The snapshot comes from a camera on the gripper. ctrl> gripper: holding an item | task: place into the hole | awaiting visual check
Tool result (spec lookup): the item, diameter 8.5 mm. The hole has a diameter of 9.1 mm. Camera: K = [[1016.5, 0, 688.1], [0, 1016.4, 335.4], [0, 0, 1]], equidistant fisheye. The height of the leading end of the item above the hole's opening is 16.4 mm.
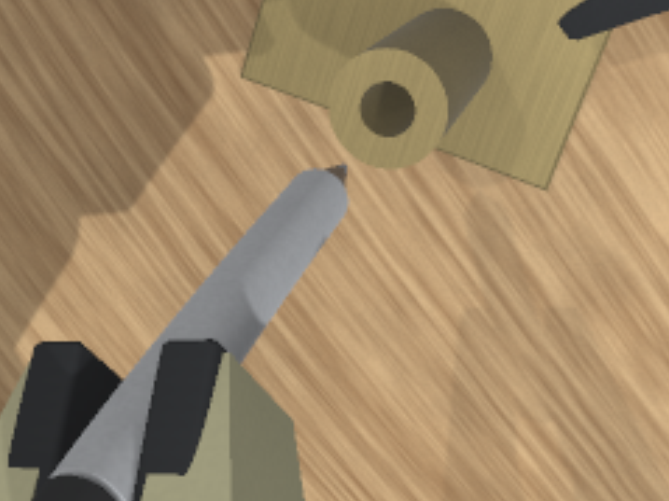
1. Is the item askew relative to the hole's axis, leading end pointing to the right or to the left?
Right

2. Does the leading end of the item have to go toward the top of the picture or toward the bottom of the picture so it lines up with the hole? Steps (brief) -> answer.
Leading end at [344, 166], hole at [387, 109]
Gap along the axis ≈ 16.4 mm
Pushed straight in, it lands at [373, 136]
Its miss has a component of 26.6 px toward the bottom of the picture
Scale that way ≈ 6.12 px/mm
Offset = 26.6 / 6.12 = 4.3 mm
Answer: Up

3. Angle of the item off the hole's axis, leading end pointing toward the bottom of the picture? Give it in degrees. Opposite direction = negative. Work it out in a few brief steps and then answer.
Leading end at [344, 166]
50 mm back along its center line: [205, 343]
If it were straight, that would be at [210, 311]
The difference has a component of 33.4 px toward the bottom of the picture
At about 9.12 px/mm, that's 33.4 / 9.12 = 3.7 mm
Its tail end leans asin(3.7 / 50) = 4° that way, so its leading end points toward the top of the picture
Answer: -4

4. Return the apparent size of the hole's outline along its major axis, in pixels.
57 px

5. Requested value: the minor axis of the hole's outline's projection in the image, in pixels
54 px

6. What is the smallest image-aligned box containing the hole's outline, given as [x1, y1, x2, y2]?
[359, 81, 415, 137]

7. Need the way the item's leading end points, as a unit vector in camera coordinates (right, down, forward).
[0.00, -0.50, 0.86]

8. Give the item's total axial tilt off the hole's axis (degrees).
5 degrees
